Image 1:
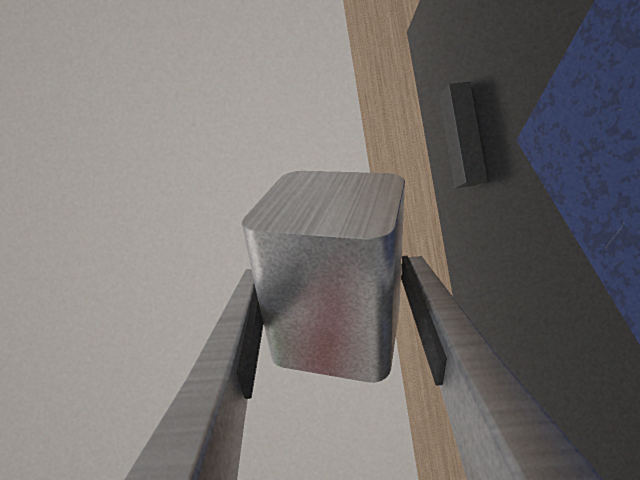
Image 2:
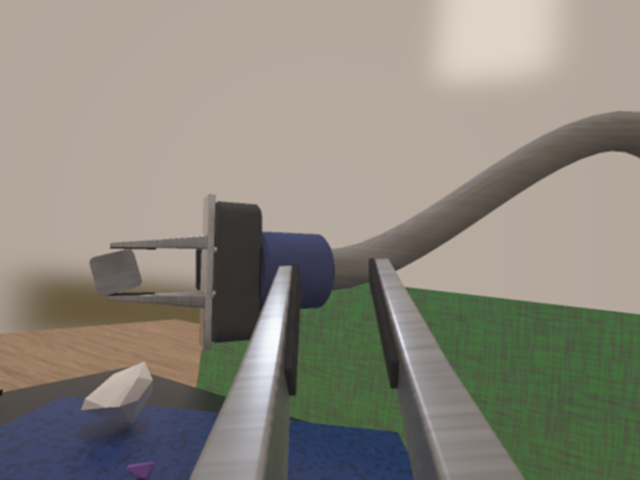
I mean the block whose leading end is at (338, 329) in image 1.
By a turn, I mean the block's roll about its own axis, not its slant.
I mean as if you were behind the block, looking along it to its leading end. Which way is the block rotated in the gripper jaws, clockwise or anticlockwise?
Clockwise

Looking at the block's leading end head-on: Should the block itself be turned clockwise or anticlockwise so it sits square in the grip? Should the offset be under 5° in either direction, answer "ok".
Clockwise

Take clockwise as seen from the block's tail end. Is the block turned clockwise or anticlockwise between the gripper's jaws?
Clockwise

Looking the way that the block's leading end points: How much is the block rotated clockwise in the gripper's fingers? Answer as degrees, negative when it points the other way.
16
